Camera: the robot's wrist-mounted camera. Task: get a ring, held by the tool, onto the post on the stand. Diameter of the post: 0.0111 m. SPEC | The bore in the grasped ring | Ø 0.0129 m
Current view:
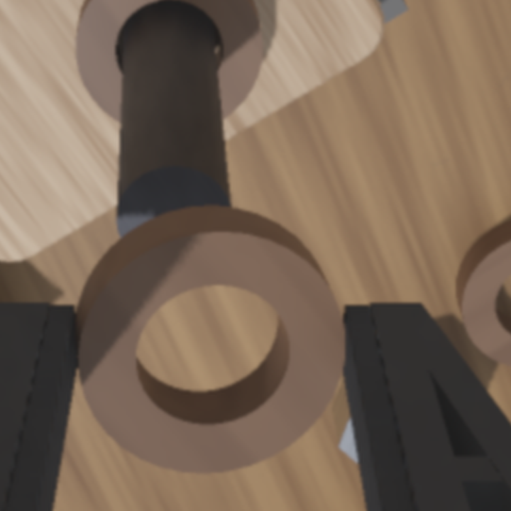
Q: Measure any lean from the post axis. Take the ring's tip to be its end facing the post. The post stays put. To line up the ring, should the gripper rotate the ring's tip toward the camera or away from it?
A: Rotate the tip 4° toward the camera.

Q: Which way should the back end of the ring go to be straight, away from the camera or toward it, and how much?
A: Away from the camera, 4 degrees.

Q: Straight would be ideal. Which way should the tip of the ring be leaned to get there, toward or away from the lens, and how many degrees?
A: Toward the lens, 4°

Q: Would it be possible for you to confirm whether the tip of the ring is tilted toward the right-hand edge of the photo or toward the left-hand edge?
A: It is tilted toward the left-hand edge.

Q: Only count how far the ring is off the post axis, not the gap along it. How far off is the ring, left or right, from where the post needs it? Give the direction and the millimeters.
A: 2.3 mm right

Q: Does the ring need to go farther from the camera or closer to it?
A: Closer to the camera, by 2.2 mm.

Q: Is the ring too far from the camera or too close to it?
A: Too far from the camera, by 2.2 mm.
